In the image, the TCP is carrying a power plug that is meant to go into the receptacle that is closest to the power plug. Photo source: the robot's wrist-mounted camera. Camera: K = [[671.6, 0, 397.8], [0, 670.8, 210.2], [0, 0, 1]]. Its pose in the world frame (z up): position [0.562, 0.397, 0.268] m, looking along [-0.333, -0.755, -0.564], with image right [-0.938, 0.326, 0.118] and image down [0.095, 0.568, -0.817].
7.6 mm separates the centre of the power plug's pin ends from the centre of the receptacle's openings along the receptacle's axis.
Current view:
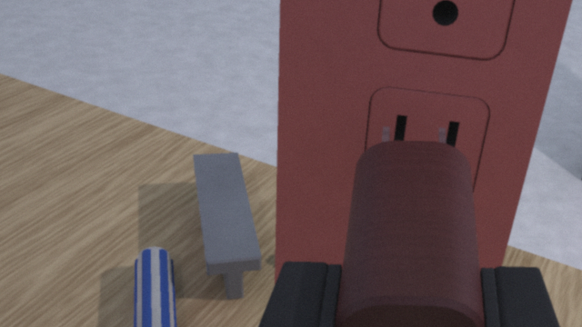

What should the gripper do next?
Tilt the power plug's tail end 6° nearer to the camera, pivoting on its tip. Turn it 6° clockwise, as seen from its tail end. Shift the power plug 2.4 mm to the right and 2.7 mm further from the camera. Then push it straight in.
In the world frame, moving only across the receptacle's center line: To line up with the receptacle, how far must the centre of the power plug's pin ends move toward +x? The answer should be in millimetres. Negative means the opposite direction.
-2.5
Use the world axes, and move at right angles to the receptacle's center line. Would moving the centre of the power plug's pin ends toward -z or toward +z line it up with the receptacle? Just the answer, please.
-z
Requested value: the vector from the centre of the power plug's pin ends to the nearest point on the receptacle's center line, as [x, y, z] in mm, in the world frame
[-2.5, 1.0, -2.4]
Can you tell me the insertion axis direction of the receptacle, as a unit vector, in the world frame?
[-0.35, -0.94, 0.00]
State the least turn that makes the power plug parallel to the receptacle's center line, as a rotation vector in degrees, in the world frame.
[6, -2, -1]
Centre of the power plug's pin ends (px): (413, 155)
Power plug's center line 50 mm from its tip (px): (409, 319)
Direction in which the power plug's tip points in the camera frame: [0.03, -0.65, 0.76]
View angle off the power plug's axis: 36°
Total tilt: 6°
